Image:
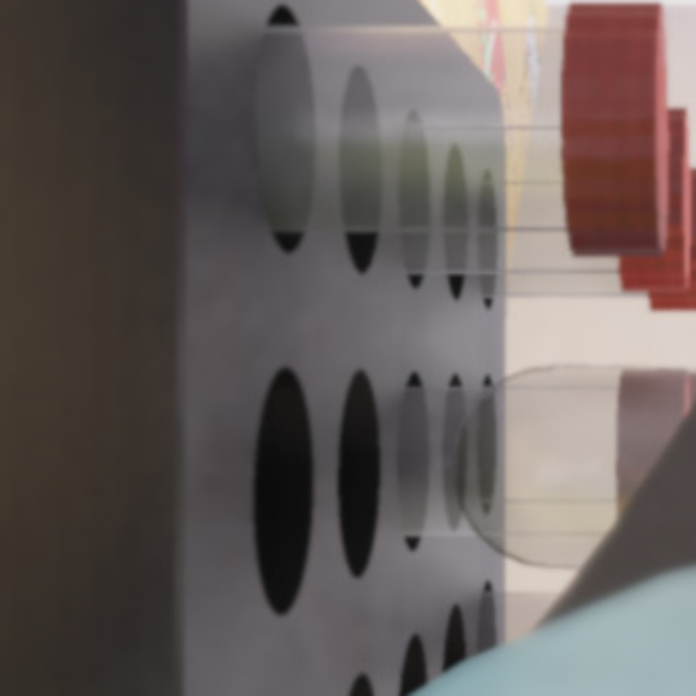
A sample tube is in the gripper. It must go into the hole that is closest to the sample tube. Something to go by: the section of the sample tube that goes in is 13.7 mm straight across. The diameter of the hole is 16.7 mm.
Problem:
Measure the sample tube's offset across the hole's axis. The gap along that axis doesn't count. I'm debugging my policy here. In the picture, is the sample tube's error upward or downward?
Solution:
Upward
